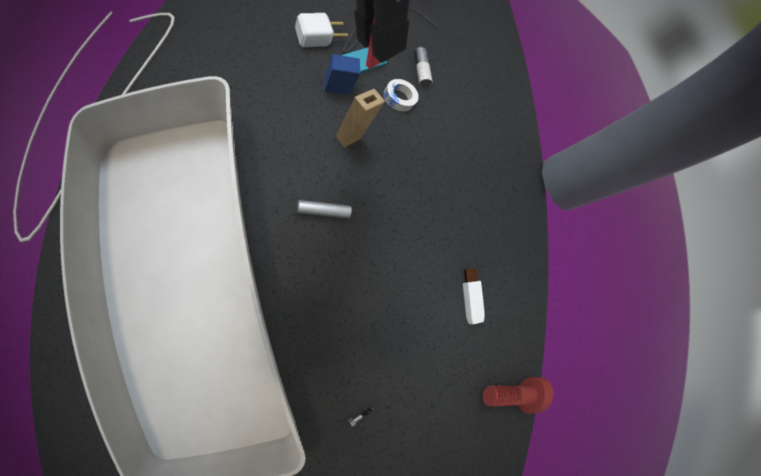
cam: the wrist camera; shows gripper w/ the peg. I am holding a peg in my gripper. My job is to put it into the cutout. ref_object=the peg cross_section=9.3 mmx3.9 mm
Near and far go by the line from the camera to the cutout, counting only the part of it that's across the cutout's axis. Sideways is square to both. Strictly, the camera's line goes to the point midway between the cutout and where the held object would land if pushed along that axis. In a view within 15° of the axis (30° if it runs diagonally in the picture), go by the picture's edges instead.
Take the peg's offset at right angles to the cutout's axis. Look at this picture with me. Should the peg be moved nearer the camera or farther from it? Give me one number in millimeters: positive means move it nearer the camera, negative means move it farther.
-11 mm
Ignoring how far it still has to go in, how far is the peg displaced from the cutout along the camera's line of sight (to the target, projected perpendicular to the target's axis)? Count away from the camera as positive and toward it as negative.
-11 mm
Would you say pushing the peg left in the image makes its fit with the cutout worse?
Yes
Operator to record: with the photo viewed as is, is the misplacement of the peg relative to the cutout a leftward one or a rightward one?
Leftward
